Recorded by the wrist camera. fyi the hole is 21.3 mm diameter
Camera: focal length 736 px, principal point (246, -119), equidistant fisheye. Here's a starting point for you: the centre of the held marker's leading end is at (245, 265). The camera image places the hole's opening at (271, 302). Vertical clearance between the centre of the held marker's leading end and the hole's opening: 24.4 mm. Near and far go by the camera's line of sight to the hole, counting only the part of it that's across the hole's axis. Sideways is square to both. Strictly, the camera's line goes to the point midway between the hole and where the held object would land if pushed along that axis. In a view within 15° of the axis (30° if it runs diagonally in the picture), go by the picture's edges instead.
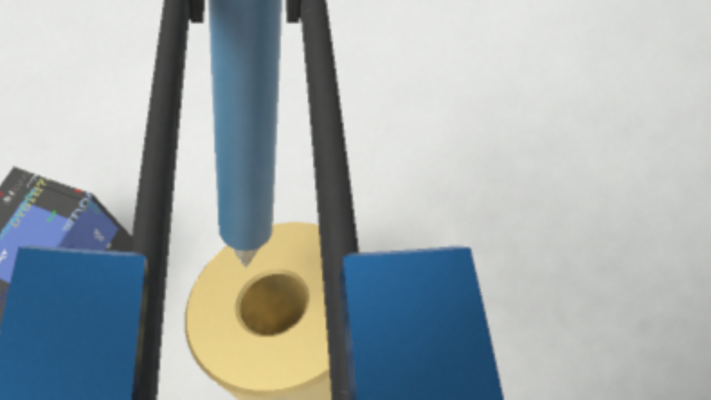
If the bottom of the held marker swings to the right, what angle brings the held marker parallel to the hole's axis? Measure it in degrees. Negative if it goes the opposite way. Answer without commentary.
18

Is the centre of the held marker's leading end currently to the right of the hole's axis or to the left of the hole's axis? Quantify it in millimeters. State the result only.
Right, 1 mm
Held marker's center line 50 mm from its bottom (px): (245, 155)
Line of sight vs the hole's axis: 31°
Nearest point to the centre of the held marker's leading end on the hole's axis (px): (242, 267)
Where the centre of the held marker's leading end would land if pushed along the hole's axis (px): (274, 299)
